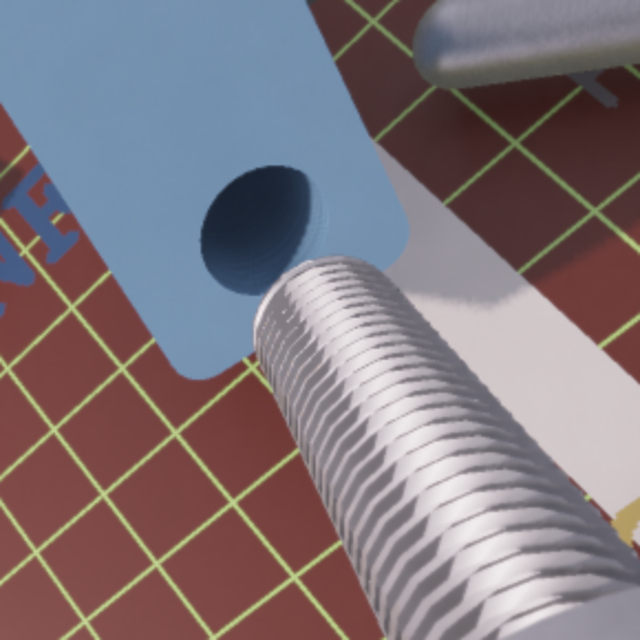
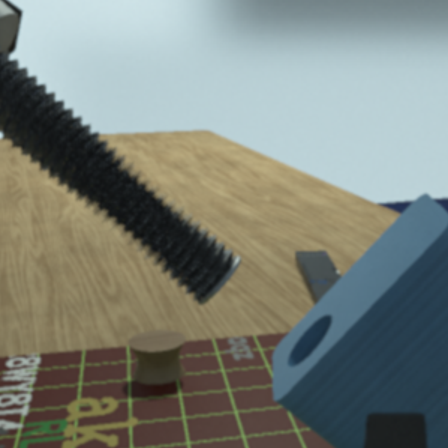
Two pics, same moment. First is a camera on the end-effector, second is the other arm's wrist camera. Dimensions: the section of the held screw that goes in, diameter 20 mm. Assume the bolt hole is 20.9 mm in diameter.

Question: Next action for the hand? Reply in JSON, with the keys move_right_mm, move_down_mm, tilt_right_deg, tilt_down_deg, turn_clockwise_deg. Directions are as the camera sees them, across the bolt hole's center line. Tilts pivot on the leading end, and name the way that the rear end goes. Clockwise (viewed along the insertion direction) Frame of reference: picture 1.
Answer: {"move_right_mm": -1.8, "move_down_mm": -3.5, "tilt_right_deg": 2, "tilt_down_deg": 0, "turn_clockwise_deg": 0}

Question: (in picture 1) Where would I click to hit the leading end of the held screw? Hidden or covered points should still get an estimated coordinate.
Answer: (322, 323)

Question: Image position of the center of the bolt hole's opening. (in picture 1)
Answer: (263, 232)

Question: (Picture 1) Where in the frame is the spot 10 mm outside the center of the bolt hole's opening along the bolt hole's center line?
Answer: (277, 250)

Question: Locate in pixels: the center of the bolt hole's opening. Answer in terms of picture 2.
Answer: (309, 340)

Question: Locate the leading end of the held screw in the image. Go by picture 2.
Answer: (221, 282)

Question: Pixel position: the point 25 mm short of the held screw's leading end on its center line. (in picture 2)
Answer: (158, 227)

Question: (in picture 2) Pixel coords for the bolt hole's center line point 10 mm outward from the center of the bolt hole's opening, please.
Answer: (286, 320)

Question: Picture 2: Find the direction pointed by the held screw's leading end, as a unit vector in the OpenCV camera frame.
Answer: [0.72, 0.65, 0.24]

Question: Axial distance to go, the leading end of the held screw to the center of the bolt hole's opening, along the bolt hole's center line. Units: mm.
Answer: 33.2 mm

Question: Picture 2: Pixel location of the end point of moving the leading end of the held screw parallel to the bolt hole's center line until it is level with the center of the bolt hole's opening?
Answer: (301, 348)

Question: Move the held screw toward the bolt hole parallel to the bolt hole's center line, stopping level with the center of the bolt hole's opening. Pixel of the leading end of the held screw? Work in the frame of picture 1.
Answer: (270, 254)

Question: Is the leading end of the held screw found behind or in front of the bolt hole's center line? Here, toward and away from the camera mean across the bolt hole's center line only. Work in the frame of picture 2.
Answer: behind

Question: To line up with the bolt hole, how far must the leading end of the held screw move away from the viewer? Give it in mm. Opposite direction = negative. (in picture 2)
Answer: -1.7

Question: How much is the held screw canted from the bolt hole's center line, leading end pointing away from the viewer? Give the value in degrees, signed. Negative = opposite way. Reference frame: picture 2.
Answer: -1

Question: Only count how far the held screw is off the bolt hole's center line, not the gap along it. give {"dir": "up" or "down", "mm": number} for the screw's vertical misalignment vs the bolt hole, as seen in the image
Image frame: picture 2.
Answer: {"dir": "down", "mm": 3.5}
